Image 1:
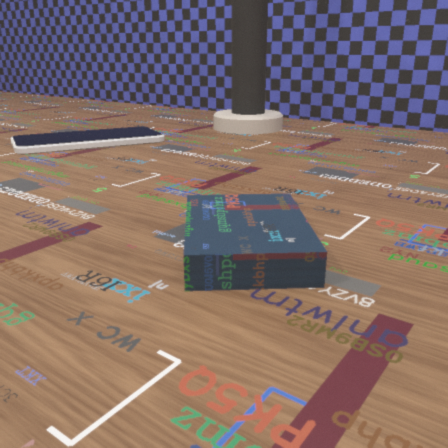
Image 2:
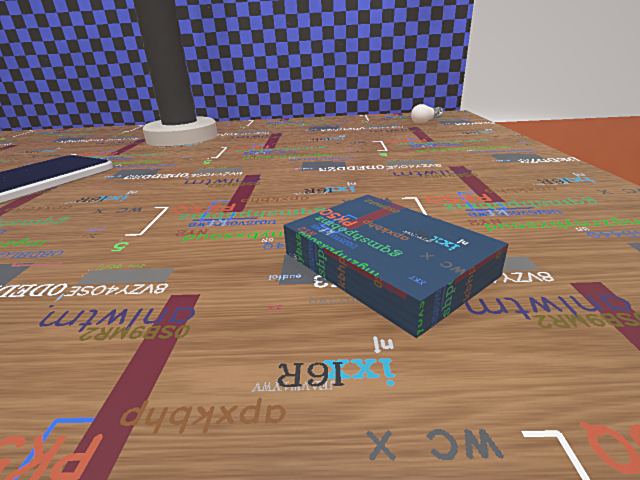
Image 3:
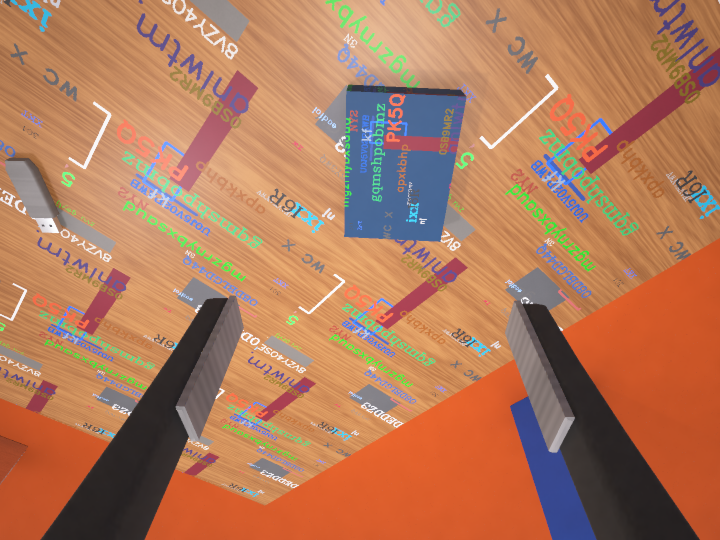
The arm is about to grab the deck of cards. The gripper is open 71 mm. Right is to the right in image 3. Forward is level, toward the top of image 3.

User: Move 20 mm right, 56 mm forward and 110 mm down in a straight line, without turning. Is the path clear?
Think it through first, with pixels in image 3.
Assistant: Path of the gripper's tip: [373, 314] to [426, 33]
Height above the table: 153 mm to 43 mm
Nothing is in the way.
Answer: Yes.
